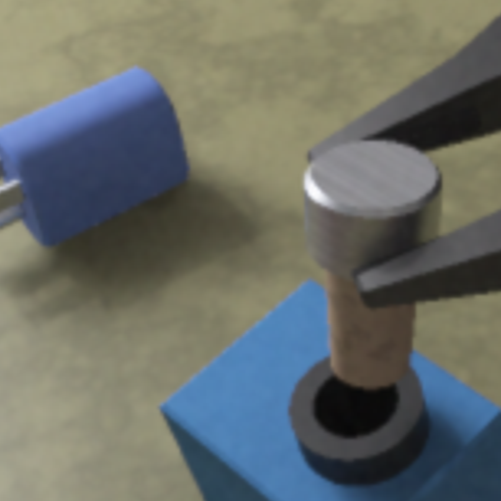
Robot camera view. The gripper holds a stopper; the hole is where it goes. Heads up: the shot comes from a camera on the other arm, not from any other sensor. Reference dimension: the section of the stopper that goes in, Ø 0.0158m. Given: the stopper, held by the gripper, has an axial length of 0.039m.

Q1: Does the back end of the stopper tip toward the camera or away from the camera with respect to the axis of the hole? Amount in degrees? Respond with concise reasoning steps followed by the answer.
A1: Tip at (370, 361)
30 mm back along its center line: (373, 220)
If it were straight, that would be at (339, 247)
The difference has a component of 21.4 px away from the camera
At about 4.45 px/mm, that's 21.4 / 4.45 = 4.8 mm
Its back end leans asin(4.8 / 30) = 9° that way, so its tip points toward the camera
So: Away, 9 degrees
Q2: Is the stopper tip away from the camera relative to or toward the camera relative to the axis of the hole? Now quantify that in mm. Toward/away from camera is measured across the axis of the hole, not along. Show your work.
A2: Tip at (370, 361), hole at (355, 401)
Gap along the axis ≈ 12.2 mm
Pushed straight in, it lands at (382, 401)
Its miss has a component of 7.8 px toward the camera
Scale that way ≈ 4.38 px/mm
Offset = 7.8 / 4.38 = 1.8 mm
So: Toward, 1.8 mm
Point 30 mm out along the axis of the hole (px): (323, 296)
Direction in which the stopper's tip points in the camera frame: [-0.02, 0.81, 0.58]
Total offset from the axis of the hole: 5.0 mm
